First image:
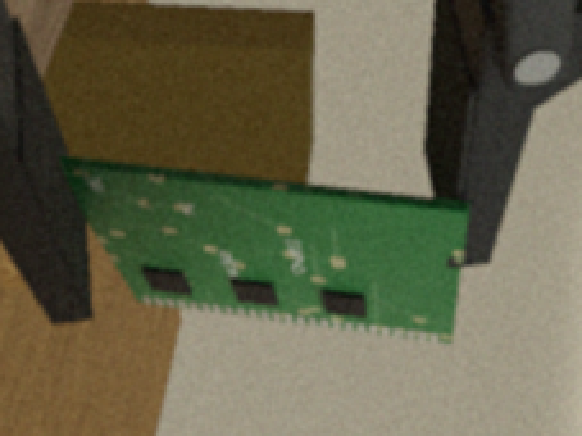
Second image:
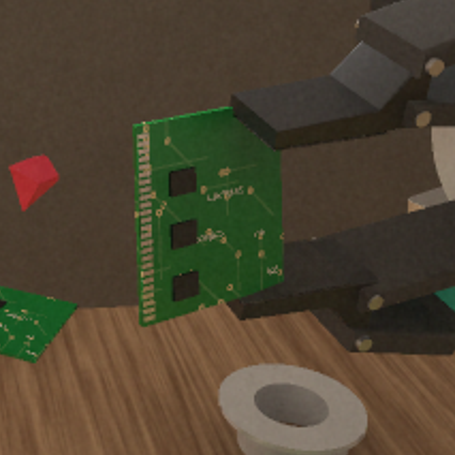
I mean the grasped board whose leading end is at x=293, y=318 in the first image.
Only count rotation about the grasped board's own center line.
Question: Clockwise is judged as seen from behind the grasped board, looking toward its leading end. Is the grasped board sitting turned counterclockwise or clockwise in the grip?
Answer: clockwise
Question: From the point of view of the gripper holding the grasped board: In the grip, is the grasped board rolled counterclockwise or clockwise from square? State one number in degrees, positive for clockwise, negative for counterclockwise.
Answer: 18
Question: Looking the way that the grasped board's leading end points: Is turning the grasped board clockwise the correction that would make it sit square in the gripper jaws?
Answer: no
